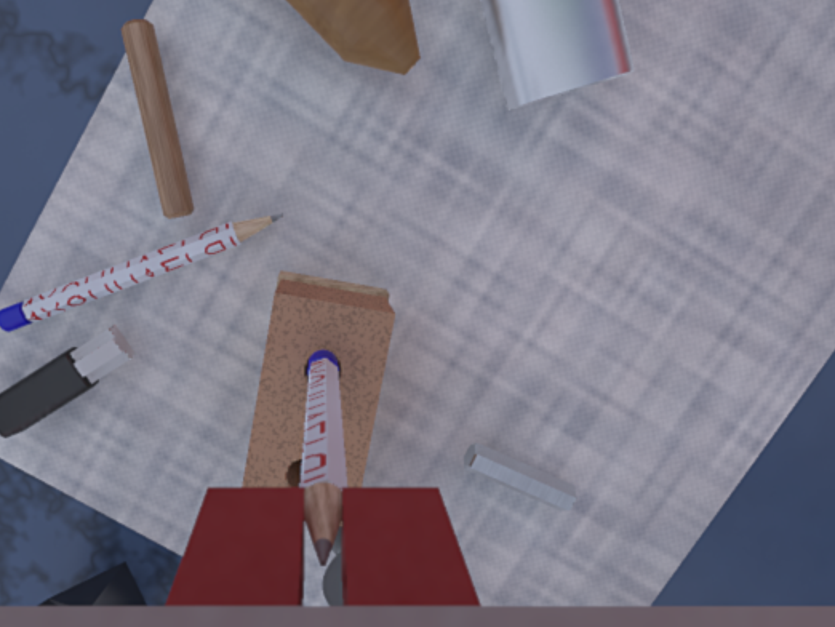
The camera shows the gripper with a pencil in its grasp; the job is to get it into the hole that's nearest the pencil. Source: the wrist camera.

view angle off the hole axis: 15.2°
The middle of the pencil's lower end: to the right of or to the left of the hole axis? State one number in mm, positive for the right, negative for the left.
0
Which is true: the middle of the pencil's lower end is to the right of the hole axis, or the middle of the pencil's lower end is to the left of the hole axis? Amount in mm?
0 mm
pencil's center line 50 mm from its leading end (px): (323, 429)
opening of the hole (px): (323, 370)
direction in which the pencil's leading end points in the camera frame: [0.00, -0.15, 0.99]
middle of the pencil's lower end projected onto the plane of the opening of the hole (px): (323, 362)
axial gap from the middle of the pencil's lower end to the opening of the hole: 0 mm
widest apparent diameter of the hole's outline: 36 px
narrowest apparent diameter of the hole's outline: 35 px
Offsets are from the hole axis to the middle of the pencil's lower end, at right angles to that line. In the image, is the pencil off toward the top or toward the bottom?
Top
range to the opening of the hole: 17.6 cm
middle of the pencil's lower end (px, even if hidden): (323, 362)
